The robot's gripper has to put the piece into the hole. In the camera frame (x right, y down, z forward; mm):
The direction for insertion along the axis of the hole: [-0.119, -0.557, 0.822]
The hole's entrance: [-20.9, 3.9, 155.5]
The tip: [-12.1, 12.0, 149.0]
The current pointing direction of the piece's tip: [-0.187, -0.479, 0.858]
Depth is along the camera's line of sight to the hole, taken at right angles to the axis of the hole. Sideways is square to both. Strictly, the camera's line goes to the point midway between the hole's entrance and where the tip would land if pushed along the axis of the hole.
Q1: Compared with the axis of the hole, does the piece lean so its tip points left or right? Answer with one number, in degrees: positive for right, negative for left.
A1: -4
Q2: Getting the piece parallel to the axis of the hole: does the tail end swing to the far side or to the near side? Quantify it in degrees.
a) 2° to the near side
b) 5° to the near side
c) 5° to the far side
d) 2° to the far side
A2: c
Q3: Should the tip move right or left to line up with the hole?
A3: Left
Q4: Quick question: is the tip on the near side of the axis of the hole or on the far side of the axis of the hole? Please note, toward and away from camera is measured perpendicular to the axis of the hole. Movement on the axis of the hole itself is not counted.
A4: Far side
